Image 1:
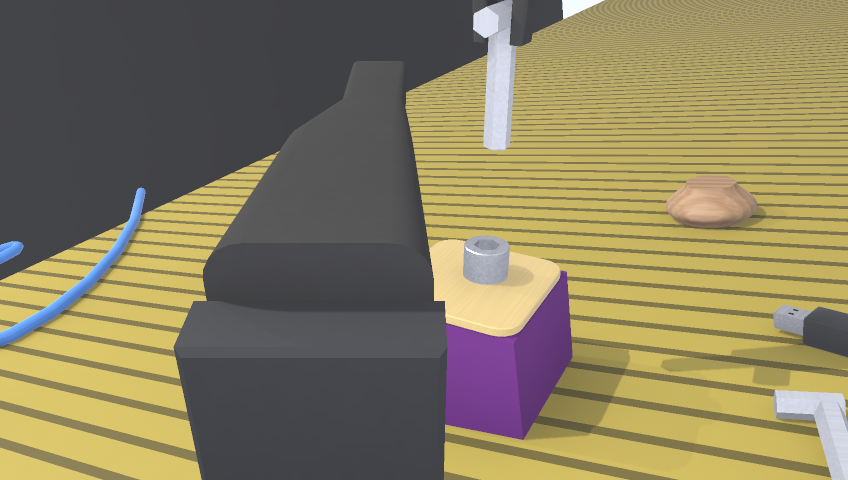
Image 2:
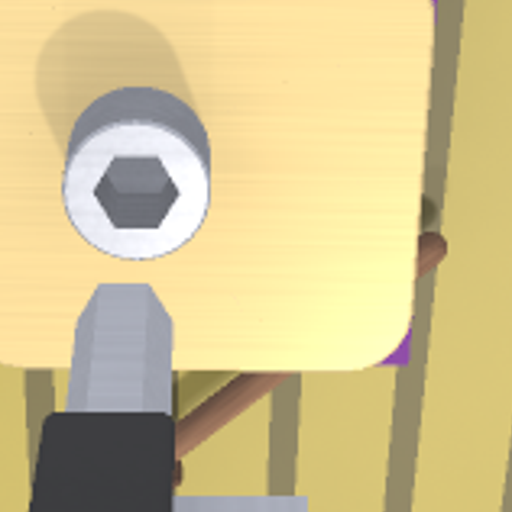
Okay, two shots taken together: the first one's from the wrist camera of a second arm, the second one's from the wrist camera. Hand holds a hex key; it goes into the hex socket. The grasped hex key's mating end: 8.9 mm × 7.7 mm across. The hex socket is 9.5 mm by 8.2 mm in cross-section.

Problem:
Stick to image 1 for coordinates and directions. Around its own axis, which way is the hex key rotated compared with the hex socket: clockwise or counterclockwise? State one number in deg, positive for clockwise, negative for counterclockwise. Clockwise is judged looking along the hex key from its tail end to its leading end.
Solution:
-1
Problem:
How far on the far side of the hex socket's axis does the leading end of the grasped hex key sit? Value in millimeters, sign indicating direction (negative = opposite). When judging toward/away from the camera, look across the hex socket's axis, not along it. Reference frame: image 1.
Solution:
0
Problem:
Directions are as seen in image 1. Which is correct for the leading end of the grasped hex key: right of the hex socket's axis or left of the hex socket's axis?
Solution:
Right
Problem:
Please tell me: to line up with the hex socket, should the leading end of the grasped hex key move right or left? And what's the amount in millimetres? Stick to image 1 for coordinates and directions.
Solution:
Left, 1 mm
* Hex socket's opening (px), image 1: [486, 244]
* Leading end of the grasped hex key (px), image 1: [496, 147]
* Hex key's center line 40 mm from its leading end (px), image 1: [503, 23]
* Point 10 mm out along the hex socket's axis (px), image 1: [488, 218]
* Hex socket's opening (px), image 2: [136, 192]
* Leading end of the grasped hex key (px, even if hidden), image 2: [124, 318]
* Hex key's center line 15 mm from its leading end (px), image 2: [119, 391]
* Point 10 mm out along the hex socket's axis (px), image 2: [133, 227]
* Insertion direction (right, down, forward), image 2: [0.00, -0.51, 0.86]
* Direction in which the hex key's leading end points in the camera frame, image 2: [0.00, -0.51, 0.86]
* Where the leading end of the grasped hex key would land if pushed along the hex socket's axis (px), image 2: [135, 179]
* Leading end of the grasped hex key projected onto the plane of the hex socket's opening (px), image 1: [491, 245]
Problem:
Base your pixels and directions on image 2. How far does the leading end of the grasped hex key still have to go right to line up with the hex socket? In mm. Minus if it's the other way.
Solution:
0
